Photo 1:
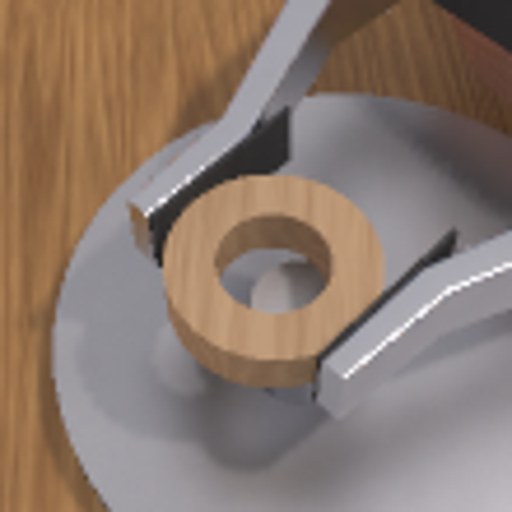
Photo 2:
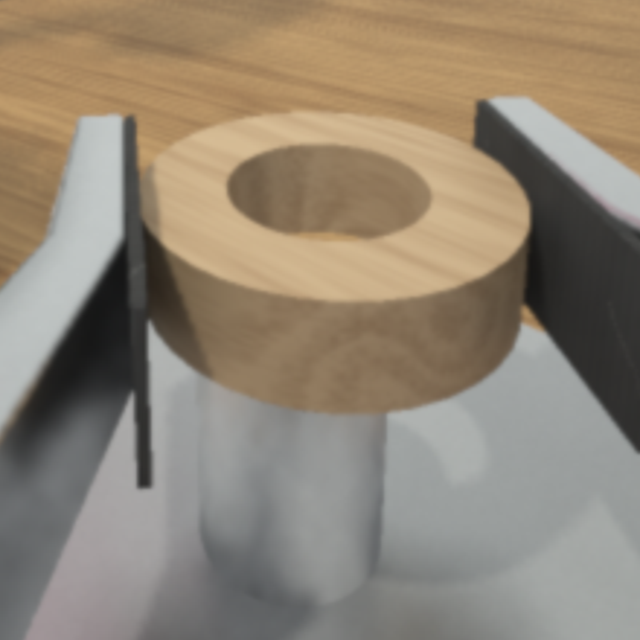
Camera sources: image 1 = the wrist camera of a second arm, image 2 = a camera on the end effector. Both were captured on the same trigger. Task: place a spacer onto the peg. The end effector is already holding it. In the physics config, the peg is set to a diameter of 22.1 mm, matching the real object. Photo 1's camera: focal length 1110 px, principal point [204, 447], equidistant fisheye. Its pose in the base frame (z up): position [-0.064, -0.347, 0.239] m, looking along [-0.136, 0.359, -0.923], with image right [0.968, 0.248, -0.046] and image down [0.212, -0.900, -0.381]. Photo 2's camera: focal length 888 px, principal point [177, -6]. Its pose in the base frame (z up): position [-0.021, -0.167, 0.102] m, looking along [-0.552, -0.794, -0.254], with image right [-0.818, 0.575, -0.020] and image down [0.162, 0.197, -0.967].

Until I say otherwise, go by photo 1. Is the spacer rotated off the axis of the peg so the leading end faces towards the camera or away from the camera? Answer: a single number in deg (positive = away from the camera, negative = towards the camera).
-0.1

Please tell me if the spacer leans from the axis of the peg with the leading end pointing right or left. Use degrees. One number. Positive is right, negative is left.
-1.1

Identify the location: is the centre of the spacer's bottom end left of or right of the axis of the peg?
Left

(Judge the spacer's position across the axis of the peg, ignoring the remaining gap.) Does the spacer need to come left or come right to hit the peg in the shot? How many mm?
Right, 6.5 mm
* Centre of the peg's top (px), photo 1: [303, 304]
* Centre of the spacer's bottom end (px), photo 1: [272, 294]
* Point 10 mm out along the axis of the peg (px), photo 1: [305, 279]
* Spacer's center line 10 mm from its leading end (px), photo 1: [273, 269]
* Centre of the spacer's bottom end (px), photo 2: [325, 283]
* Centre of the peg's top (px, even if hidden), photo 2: [291, 334]
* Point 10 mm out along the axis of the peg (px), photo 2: [293, 257]
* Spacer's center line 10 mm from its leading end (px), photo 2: [326, 208]
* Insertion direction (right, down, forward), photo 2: [0.02, 0.97, 0.25]
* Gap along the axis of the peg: 3.5 mm
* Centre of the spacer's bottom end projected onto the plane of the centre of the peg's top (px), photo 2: [324, 310]
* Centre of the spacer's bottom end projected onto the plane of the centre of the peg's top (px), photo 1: [272, 303]
